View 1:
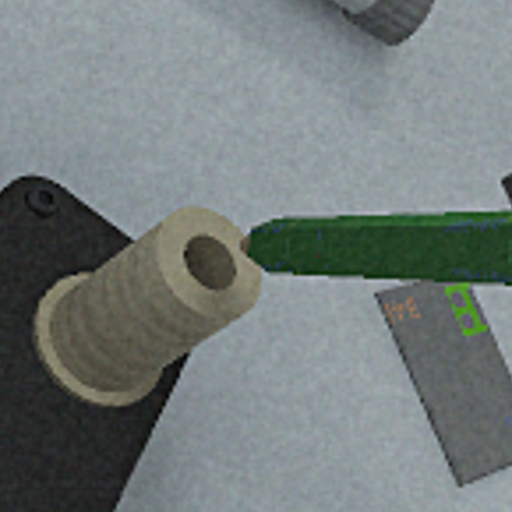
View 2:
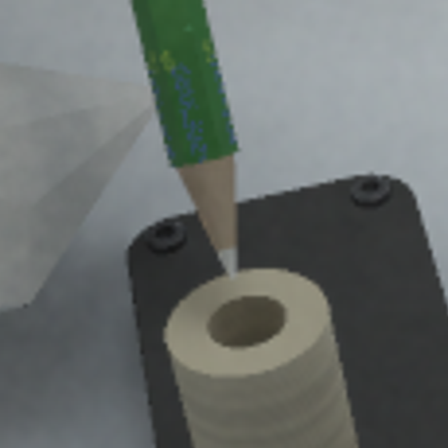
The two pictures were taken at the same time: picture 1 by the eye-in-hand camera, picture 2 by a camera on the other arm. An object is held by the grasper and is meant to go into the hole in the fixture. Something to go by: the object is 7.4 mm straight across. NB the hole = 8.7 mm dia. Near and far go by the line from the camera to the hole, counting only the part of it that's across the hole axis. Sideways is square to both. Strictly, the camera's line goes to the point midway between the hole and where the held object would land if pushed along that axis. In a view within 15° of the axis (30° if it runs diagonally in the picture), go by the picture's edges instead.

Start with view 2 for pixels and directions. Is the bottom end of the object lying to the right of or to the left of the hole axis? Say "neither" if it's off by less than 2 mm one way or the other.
neither
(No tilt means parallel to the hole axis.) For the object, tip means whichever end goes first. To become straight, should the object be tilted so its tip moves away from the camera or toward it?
It should be tilted so its tip moves away from the camera.
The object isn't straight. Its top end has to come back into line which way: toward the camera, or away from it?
toward
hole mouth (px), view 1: (210,262)
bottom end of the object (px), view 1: (238,245)
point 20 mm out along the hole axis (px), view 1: (295,202)
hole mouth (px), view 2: (247,321)
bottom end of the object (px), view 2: (233,278)
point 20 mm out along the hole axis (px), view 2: (212,175)
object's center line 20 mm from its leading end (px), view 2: (189,94)
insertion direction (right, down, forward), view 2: [0.08, 0.79, 0.61]
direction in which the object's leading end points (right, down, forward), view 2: [0.21, 0.97, 0.12]
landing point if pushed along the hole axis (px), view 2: (243,322)
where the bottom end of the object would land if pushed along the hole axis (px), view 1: (212,263)
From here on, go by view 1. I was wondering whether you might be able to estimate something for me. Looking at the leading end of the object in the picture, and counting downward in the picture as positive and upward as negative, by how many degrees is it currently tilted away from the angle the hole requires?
-11°
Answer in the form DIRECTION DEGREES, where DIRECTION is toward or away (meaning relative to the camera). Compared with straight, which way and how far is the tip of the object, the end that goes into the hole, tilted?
away 29
